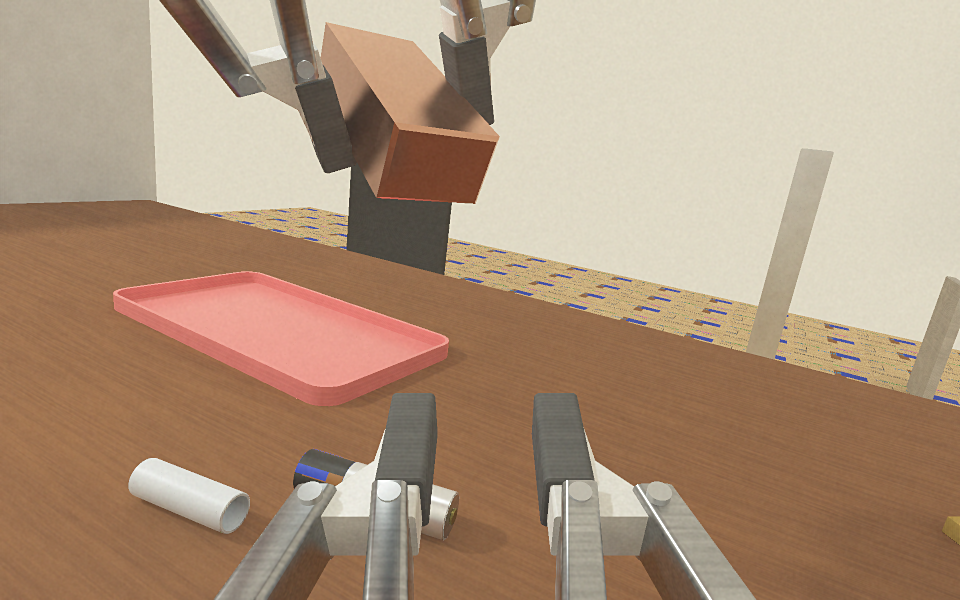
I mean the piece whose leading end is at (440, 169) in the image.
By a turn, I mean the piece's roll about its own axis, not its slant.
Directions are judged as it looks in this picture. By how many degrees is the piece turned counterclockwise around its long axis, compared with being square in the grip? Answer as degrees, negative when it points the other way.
-25

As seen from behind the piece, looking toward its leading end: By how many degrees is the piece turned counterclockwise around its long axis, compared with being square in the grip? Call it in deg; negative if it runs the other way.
25

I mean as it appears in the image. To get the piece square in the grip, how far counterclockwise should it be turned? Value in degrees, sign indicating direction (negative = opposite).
25
